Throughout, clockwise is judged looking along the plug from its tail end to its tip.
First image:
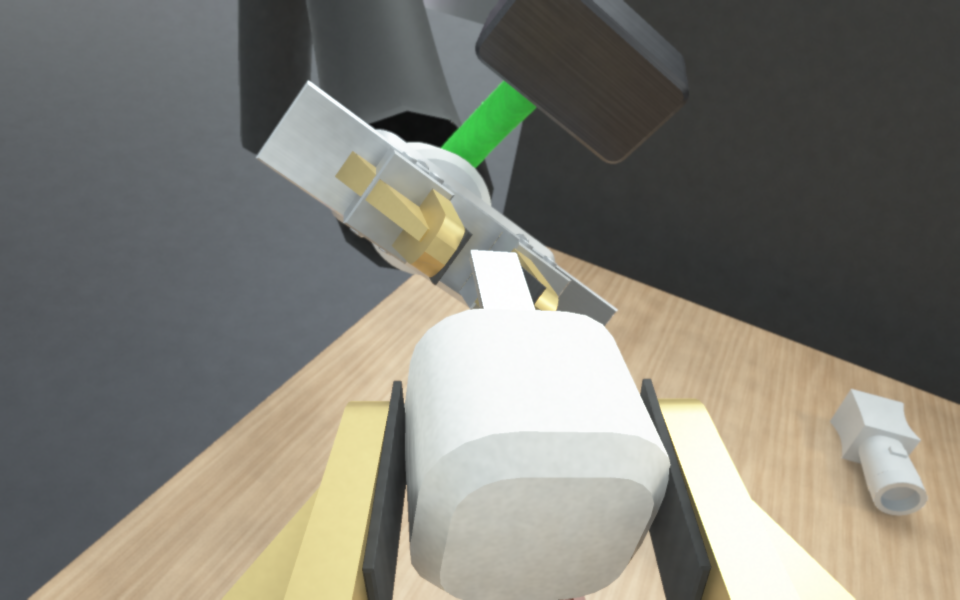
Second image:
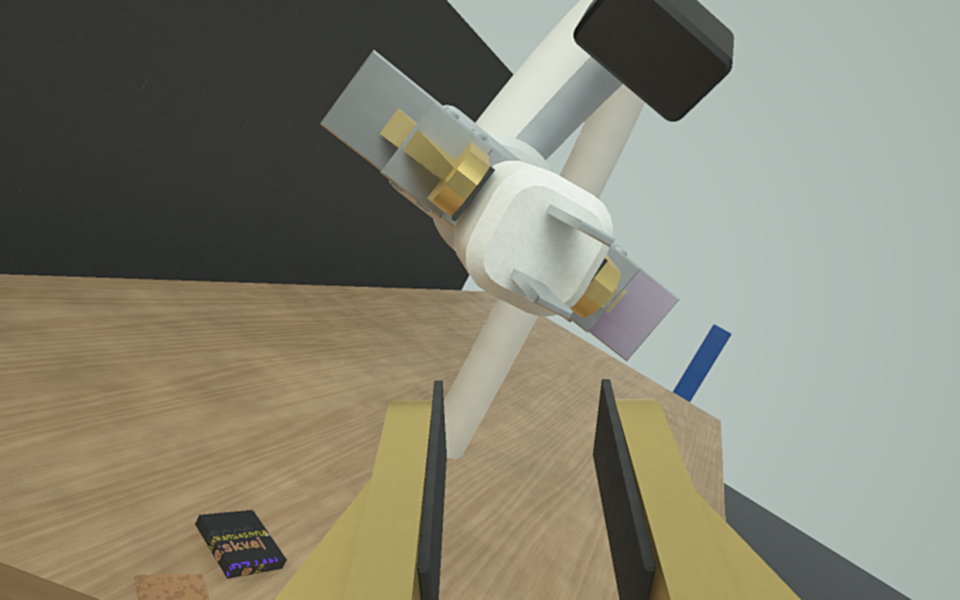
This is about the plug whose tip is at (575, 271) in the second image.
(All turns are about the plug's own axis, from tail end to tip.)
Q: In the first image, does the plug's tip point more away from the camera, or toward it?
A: Away
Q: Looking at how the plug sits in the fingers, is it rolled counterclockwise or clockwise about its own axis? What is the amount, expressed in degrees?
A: Clockwise, 10 deg
